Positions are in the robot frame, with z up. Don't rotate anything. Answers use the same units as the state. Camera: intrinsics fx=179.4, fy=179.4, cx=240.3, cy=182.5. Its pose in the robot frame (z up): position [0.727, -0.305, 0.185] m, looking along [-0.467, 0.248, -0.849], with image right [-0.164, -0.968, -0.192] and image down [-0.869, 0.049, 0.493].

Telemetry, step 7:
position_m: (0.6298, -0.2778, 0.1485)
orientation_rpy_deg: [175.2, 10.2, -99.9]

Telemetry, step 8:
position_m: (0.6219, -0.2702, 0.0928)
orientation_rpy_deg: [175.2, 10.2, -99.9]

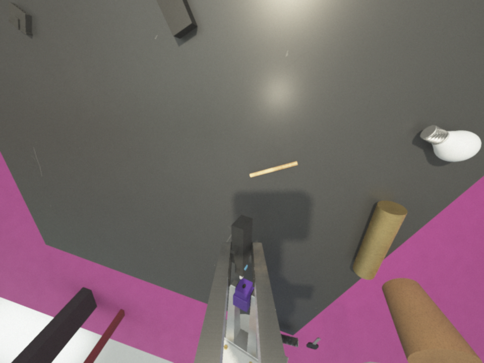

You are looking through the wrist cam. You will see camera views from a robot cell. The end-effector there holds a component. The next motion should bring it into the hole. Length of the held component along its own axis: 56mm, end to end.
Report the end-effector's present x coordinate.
0.6219 m
